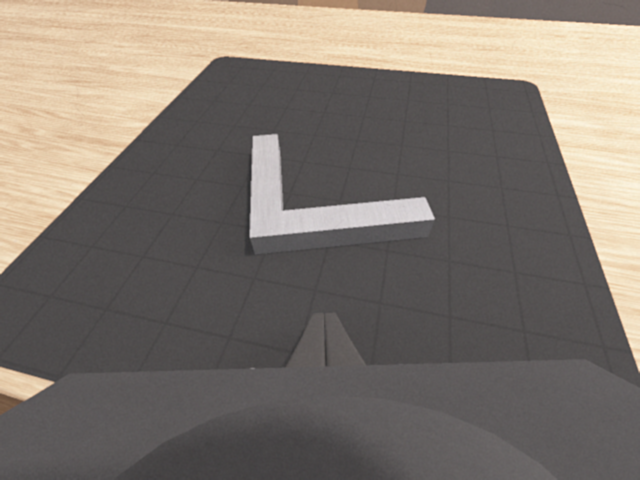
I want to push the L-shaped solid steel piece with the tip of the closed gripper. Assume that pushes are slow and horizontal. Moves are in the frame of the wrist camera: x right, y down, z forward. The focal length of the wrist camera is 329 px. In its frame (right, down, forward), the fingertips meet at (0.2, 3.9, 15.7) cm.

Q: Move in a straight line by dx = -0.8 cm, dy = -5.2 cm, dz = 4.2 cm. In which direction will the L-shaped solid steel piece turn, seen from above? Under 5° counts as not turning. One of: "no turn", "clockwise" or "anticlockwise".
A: no turn

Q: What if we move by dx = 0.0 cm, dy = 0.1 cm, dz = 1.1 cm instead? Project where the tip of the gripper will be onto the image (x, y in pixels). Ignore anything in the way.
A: (324, 318)

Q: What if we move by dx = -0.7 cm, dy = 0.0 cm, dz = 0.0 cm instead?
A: (310, 322)
